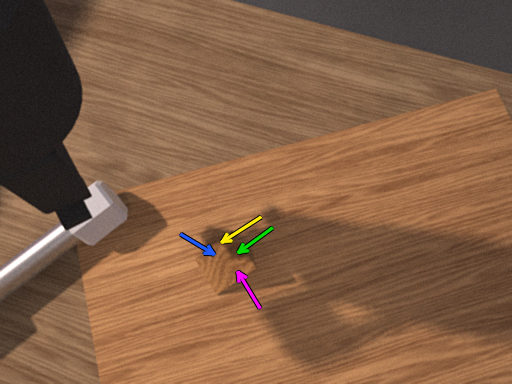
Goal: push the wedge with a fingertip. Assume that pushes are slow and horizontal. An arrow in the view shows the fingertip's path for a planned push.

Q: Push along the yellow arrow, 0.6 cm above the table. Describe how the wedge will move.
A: It slides, and turns counterclockwise by about 30° (seen from above).
